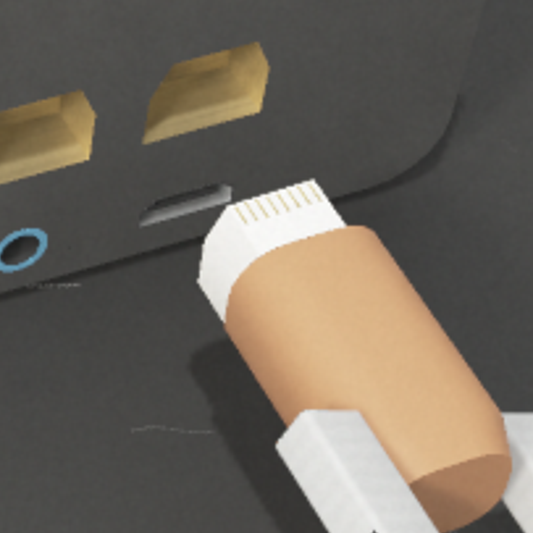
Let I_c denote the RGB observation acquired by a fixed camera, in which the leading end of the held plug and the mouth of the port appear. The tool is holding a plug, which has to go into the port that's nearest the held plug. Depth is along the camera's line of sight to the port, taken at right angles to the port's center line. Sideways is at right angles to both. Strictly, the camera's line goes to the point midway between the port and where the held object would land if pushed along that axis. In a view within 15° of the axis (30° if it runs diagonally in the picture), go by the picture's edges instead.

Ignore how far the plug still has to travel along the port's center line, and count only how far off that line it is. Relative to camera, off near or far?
Near
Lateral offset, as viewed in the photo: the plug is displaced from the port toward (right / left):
Left
